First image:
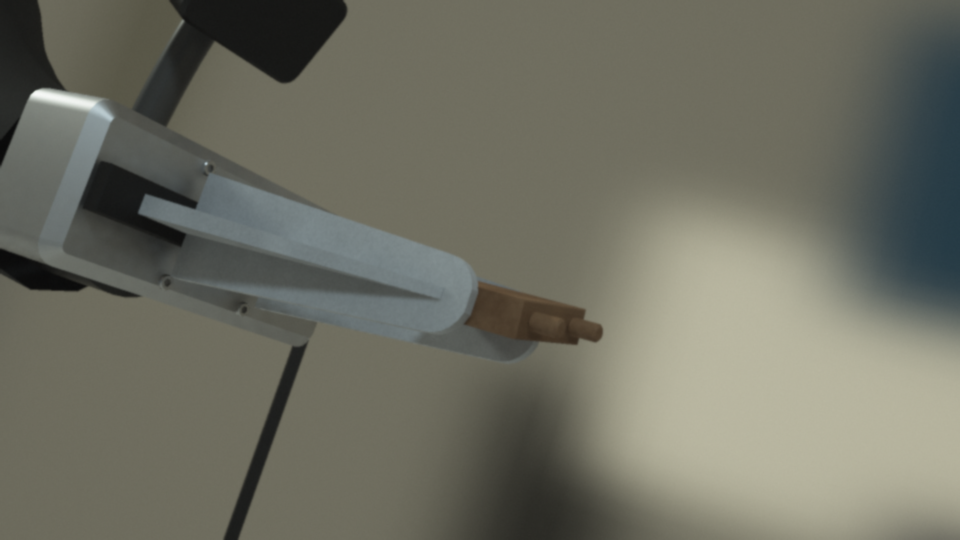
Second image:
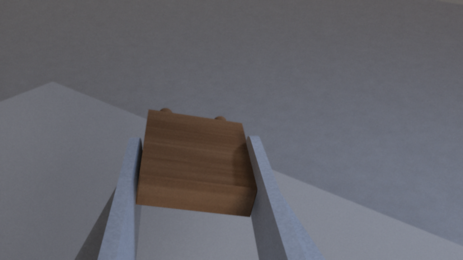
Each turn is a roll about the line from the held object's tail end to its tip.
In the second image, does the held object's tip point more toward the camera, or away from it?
Away

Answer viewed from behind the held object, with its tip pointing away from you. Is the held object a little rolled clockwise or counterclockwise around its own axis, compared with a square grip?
Clockwise

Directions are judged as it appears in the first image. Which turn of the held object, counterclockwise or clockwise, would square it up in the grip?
Clockwise

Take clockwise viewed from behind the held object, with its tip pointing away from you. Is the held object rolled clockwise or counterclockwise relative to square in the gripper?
Clockwise
